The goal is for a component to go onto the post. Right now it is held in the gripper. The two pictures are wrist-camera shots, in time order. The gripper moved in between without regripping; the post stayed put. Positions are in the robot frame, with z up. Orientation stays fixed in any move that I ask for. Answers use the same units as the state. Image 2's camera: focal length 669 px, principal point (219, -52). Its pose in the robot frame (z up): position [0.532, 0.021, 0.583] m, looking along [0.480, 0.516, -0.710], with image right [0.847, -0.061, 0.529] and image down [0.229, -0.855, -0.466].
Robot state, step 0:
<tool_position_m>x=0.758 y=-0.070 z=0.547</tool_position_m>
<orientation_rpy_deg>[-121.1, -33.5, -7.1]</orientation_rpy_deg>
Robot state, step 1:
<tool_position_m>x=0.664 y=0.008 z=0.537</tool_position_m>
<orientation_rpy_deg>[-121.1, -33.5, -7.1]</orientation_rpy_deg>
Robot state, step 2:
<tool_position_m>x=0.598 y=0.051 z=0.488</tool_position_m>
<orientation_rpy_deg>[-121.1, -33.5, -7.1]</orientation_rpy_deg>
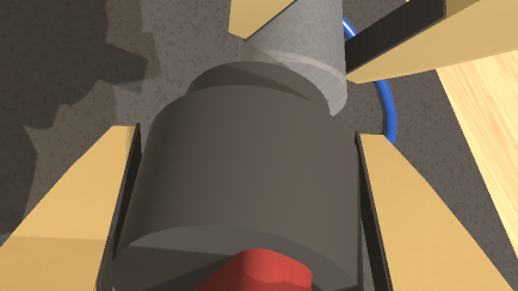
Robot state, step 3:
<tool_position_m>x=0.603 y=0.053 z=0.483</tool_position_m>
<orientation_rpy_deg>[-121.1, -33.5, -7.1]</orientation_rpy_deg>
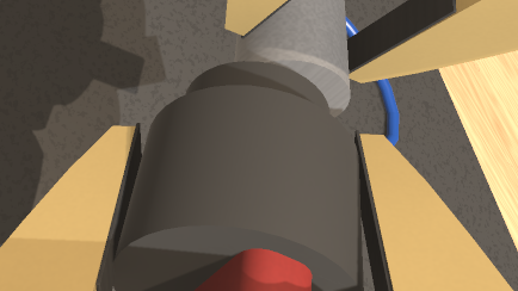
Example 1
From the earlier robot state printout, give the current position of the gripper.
x=0.603 y=0.053 z=0.483
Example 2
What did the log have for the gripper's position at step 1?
x=0.664 y=0.008 z=0.537
